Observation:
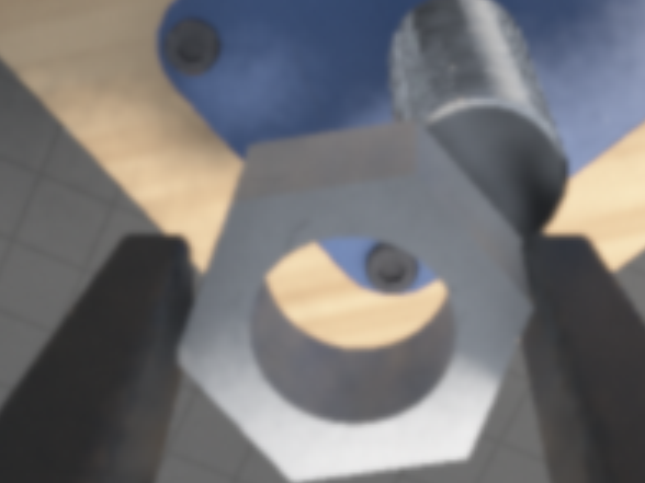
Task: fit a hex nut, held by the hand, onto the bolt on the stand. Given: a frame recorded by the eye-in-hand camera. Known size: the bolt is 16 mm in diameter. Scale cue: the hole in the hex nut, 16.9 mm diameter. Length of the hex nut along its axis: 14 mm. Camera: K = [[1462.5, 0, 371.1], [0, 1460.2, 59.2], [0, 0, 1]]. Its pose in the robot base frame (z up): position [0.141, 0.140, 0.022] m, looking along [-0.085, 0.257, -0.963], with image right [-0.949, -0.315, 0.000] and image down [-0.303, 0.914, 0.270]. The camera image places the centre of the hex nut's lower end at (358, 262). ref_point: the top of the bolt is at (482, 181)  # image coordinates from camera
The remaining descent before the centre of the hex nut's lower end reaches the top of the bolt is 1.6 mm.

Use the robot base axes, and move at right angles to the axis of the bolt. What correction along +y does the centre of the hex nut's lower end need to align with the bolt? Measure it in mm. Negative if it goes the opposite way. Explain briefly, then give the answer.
Move right ≈ 11.8 mm, along [-0.92, -0.40, 0.00]
Move to the far side ≈ -6.2 mm, along [-0.40, 0.92, 0.00]
y: 11.8 × -0.4 + -6.2 × 0.92 = -10.4 mm
Answer: -10.4
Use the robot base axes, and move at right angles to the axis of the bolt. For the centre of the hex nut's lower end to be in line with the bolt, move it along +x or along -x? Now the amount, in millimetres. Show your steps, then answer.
Move right ≈ 11.8 mm, along [-0.92, -0.40, 0.00]
Move to the far side ≈ -6.2 mm, along [-0.40, 0.92, 0.00]
x: 11.8 × -0.92 + -6.2 × -0.4 = -8.4 mm
Answer: -x, 8.4 mm
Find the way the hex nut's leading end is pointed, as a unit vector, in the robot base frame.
[-0.02, -0.02, -1.00]
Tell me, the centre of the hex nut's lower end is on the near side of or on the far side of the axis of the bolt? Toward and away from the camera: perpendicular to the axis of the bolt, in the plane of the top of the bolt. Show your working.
Leading end at (358, 262), bolt at (482, 181)
Gap along the axis ≈ 1.6 mm
Pushed straight on, it lands at (358, 255)
Its miss has a component of 63.9 px to the far side
Scale that way ≈ 10.29 px/mm
Offset = 63.9 / 10.29 = 6.2 mm
Answer: Far side
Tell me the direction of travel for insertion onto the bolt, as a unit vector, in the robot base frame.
[0.00, 0.00, -1.00]
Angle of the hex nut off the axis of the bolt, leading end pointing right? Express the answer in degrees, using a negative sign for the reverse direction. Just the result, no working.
2
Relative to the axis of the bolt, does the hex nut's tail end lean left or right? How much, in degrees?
Left, 2°
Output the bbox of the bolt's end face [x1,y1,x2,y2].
[402, 104, 563, 255]
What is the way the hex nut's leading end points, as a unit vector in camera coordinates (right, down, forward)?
[0.03, -0.29, 0.96]
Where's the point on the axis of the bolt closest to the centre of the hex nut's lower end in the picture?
(484, 187)
